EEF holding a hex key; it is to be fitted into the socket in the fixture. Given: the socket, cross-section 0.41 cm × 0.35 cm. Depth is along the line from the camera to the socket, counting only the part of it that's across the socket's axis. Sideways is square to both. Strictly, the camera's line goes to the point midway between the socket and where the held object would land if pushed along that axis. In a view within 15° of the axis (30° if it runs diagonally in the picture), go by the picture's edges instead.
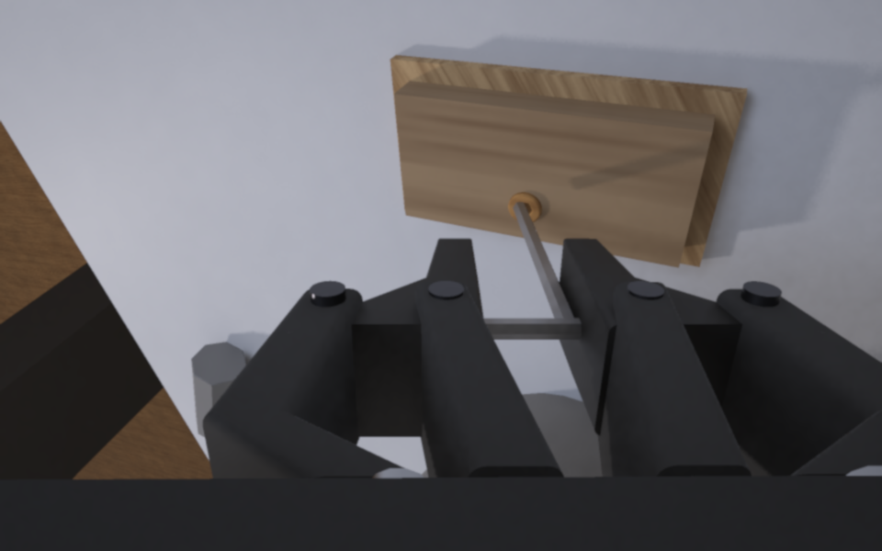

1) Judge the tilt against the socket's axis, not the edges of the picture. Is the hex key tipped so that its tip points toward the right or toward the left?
Its tip points toward the left.

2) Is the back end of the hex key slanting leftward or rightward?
It slants rightward.

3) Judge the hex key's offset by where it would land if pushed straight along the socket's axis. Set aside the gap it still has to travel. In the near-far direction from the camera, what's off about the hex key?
It's too near the camera.

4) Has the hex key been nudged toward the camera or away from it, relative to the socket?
Toward it

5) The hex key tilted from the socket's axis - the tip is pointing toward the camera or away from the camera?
Away

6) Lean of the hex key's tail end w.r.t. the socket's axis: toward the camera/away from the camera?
Toward

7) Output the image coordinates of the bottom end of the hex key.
(519, 207)

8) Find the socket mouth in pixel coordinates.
(524, 209)

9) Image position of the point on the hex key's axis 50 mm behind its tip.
(560, 308)

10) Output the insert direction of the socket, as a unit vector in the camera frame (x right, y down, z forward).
[0.39, -0.58, 0.72]

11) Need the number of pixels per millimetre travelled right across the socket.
4.1

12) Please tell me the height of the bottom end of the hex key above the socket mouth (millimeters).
4.3 mm

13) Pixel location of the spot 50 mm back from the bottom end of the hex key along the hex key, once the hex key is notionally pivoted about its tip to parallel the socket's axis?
(436, 350)

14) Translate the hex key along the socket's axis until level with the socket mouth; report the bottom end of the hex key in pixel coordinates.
(524, 198)
